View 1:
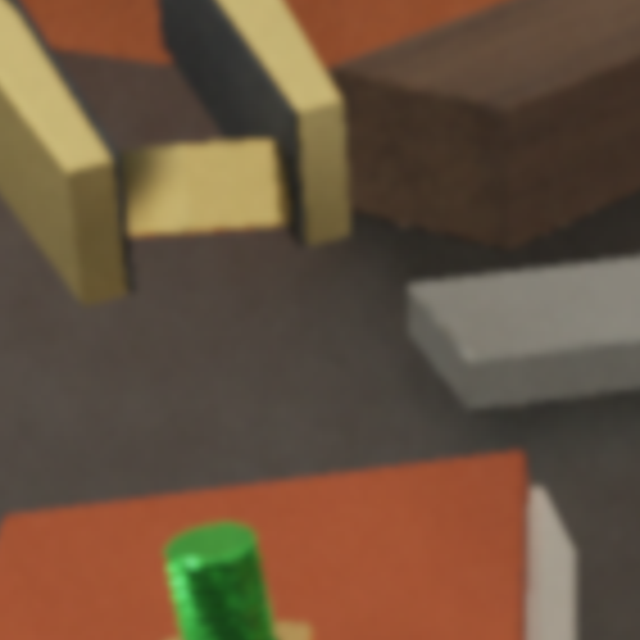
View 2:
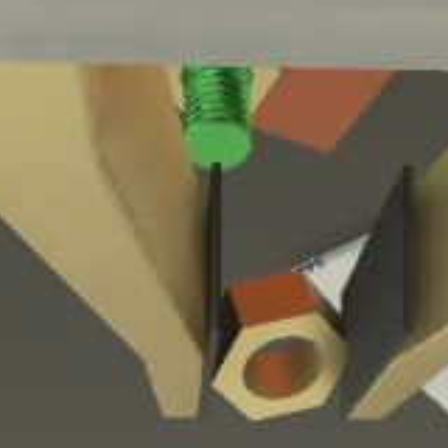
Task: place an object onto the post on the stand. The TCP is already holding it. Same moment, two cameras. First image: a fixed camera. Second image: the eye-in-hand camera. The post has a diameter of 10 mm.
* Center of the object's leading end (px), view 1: [204, 230]
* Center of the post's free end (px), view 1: [210, 541]
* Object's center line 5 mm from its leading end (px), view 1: [200, 180]
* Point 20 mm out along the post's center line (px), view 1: [175, 361]
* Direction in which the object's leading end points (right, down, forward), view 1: [0.07, 0.99, 0.11]
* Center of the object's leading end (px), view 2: [268, 324]
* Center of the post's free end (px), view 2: [217, 147]
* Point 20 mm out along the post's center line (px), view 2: [218, 264]
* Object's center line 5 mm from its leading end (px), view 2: [277, 350]
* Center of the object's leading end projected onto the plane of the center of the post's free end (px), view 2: [263, 132]
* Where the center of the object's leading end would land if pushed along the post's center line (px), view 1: [257, 514]
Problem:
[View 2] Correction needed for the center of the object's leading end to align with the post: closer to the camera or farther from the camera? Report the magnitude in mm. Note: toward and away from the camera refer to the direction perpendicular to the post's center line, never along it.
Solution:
Farther, 3 mm
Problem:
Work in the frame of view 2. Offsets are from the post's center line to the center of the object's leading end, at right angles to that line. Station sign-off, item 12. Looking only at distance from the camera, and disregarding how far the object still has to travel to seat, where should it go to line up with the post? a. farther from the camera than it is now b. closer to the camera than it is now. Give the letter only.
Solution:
a
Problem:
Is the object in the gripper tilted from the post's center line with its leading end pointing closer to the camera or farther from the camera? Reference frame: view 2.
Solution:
Farther
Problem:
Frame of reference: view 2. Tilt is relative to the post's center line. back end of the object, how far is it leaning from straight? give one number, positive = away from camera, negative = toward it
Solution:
-14.9°
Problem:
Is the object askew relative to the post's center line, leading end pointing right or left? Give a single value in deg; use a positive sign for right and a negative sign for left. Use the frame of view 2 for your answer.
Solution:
-11.5
